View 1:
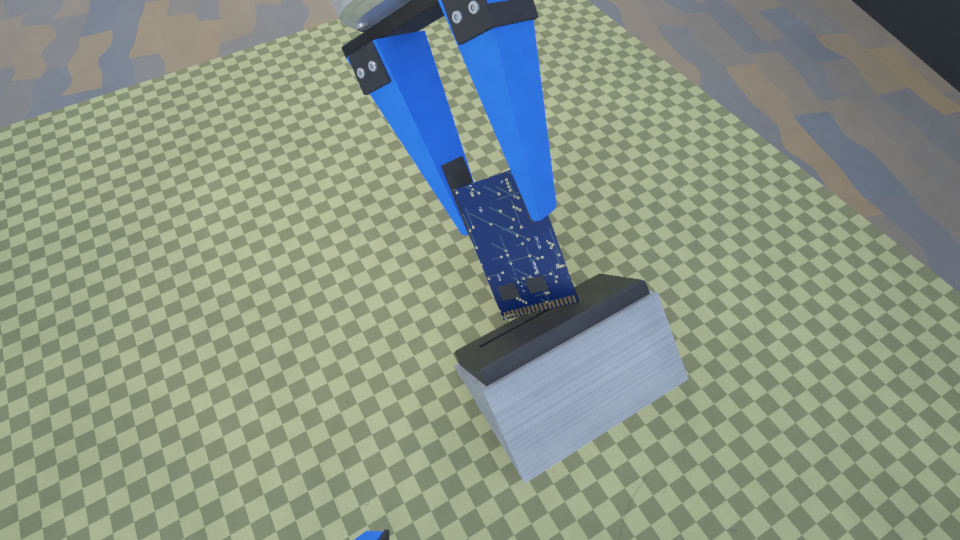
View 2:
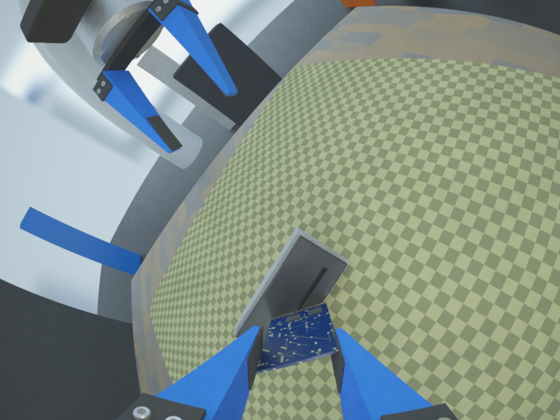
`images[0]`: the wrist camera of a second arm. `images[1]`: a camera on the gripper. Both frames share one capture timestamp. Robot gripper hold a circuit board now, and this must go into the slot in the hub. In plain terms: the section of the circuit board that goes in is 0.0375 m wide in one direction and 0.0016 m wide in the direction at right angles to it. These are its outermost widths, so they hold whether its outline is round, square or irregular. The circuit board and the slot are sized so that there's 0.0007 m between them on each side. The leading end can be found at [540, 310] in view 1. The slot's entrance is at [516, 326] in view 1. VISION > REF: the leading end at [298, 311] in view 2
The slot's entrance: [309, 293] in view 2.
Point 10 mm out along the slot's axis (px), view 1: [508, 307]
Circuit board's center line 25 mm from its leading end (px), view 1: [522, 262]
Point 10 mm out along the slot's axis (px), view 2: [310, 297]
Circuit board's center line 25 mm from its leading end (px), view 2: [298, 325]
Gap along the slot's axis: 0.0009 m
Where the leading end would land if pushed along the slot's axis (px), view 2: [298, 310]
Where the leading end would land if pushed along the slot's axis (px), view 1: [541, 312]

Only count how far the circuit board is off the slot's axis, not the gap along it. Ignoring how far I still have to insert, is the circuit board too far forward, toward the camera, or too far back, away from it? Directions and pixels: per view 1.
It's too far back.

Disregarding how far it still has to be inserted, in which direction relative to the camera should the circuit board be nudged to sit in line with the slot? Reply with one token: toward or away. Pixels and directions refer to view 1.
toward

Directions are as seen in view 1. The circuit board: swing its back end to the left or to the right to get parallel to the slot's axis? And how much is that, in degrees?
1° left

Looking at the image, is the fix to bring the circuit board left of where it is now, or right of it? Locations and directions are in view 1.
The fix is to bring it left.

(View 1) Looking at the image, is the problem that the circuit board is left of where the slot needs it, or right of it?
It's right of it.

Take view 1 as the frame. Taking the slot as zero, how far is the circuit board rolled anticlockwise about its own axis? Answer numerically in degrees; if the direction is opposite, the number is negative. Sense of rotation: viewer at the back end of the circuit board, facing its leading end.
-39

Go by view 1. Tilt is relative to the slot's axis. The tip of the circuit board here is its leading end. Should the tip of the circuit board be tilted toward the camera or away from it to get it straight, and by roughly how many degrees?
Toward the camera, 3°

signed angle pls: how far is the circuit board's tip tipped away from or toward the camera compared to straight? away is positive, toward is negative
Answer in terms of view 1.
+3°

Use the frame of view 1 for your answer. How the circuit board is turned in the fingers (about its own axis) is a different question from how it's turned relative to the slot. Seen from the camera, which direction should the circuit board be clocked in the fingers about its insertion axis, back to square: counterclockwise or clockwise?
clockwise

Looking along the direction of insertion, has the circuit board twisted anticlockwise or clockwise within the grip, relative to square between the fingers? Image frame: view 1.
anticlockwise
